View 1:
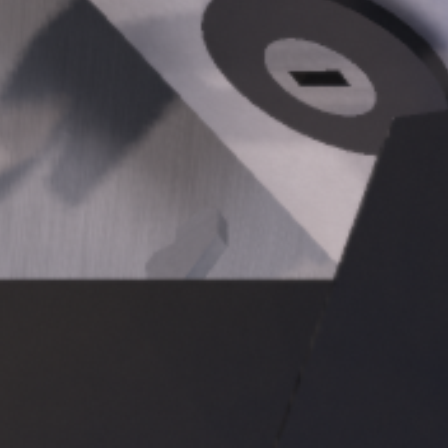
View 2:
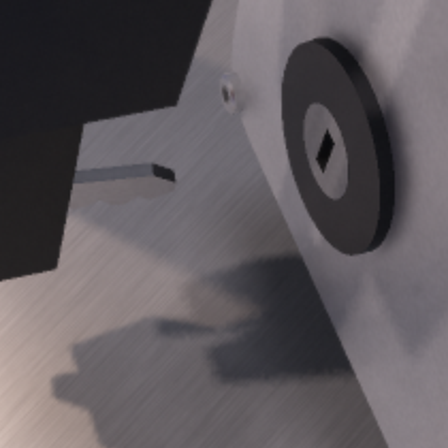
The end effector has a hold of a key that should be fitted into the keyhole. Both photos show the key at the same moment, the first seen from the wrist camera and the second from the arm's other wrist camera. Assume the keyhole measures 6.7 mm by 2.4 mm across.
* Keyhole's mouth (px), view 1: [318, 78]
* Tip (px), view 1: [215, 215]
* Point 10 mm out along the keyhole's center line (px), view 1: [271, 158]
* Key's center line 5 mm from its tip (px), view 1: [187, 252]
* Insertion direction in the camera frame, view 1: [0.51, -0.84, 0.17]
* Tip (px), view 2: [174, 180]
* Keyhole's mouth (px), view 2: [325, 151]
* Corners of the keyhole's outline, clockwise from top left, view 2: [327, 128], [335, 143], [323, 174], [316, 159]
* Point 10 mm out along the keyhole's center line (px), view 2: [246, 175]
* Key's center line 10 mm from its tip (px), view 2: [95, 188]
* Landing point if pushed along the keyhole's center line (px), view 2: [317, 136]
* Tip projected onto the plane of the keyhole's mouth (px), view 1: [305, 62]

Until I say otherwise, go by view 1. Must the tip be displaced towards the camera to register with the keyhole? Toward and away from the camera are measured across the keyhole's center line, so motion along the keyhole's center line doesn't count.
No

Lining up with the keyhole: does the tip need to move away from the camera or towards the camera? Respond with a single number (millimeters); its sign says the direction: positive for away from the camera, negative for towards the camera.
+1.5

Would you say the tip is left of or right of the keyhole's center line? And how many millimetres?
Left, 2.0 mm

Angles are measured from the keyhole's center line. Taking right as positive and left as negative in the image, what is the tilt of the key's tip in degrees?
5°

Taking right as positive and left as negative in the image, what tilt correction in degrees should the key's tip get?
-5°

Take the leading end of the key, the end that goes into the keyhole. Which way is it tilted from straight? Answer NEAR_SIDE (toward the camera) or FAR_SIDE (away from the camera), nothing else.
FAR_SIDE

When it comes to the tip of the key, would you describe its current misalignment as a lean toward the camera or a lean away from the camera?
Away

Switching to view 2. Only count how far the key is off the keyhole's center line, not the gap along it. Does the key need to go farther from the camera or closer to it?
Closer to the camera, by 1.3 mm.

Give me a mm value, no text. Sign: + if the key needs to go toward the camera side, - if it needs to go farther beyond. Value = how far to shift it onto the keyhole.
1.3
